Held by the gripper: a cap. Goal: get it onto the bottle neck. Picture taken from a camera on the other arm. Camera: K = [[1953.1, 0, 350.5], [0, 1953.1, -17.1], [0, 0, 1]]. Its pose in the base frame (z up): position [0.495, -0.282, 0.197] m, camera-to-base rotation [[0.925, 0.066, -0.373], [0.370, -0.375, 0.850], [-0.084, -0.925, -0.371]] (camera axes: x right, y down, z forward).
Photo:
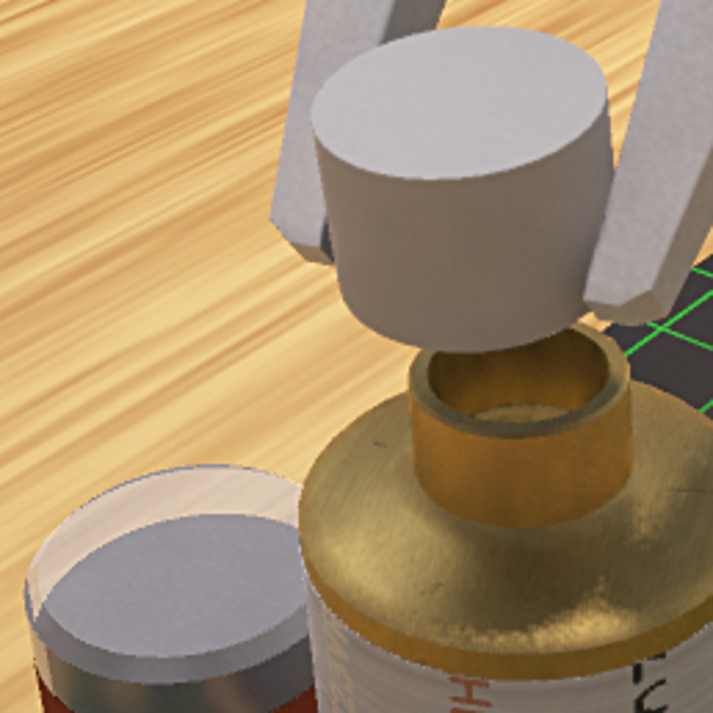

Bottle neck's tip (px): (517, 369)
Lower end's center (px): (479, 266)
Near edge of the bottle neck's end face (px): (522, 431)
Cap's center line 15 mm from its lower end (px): (461, 124)
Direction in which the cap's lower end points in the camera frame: [0.13, 0.89, 0.44]
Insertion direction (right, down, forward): [0.08, 0.92, 0.37]
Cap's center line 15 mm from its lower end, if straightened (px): (469, 116)
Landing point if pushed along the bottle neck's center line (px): (489, 409)
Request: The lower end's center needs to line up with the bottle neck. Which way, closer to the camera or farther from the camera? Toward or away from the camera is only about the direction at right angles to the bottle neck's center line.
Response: Farther
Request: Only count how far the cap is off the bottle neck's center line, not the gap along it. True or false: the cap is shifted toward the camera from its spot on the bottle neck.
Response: True
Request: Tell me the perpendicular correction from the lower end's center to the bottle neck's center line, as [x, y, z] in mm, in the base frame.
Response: [0.6, 7.0, 0.0]
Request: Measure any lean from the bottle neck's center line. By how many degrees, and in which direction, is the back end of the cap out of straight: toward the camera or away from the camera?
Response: 5°, toward the camera
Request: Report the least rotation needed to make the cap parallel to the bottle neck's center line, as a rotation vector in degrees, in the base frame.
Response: [-5, 1, 0]
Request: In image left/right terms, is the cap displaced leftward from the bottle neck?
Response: Yes
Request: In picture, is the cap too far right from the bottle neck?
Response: No
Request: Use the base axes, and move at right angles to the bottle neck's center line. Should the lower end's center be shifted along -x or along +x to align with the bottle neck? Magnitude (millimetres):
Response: +x, 0.6 mm
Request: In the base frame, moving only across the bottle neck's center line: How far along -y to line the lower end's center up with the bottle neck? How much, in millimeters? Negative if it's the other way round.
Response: -7.0
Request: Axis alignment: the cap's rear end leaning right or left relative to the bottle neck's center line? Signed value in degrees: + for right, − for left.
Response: -3
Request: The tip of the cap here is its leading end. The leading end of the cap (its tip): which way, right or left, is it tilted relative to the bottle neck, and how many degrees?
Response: Right, 3°
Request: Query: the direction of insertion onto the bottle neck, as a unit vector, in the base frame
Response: [0.00, 0.00, -1.00]
